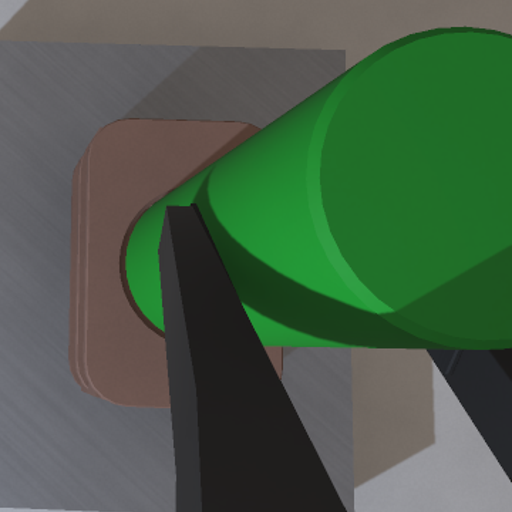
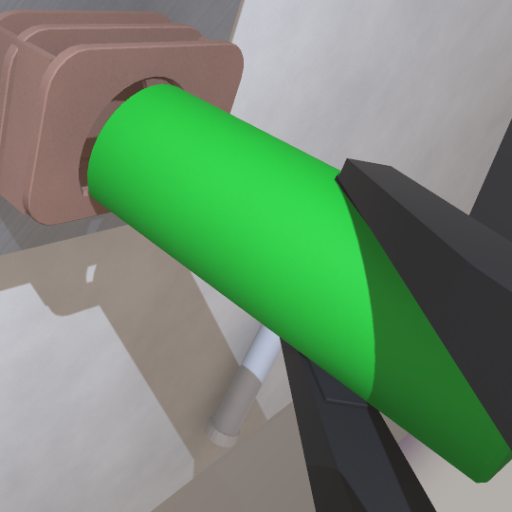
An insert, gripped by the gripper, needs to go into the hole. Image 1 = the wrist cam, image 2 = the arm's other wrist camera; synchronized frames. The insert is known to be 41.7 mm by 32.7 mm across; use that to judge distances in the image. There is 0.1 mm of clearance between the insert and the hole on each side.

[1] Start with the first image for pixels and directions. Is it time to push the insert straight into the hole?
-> Yes. It's lined up and straight, so guide it straight in.

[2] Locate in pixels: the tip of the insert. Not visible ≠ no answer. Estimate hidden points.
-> [204, 265]

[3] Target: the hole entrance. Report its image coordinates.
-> [202, 265]

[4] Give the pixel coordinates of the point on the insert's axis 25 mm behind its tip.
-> [235, 255]

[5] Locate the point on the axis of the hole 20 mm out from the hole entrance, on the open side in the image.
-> [225, 258]

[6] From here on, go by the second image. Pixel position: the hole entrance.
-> [137, 148]

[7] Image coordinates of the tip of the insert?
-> [140, 150]

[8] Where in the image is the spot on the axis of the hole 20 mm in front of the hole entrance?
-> [185, 178]

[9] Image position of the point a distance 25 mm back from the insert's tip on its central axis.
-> [201, 189]

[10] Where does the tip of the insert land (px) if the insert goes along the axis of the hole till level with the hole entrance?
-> [137, 148]

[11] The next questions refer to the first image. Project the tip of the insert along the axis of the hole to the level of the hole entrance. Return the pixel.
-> [202, 265]

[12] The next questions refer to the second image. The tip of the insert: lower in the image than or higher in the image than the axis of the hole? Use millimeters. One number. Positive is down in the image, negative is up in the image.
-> 0.1
